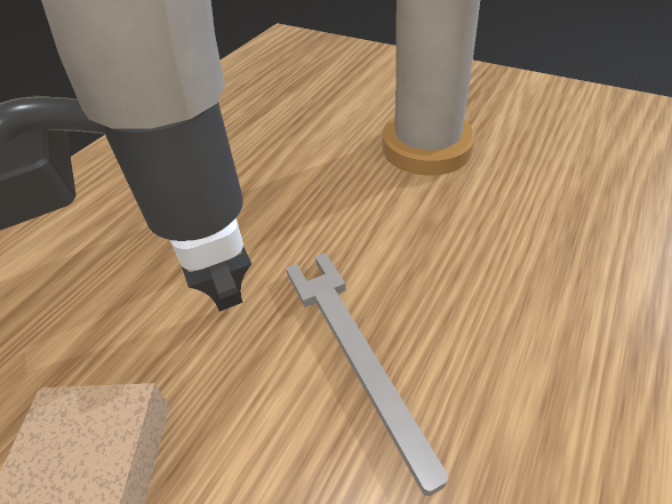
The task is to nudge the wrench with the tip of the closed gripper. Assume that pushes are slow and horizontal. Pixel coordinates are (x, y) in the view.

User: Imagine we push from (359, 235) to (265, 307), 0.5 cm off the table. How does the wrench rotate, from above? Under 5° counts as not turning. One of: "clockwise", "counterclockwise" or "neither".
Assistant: counterclockwise
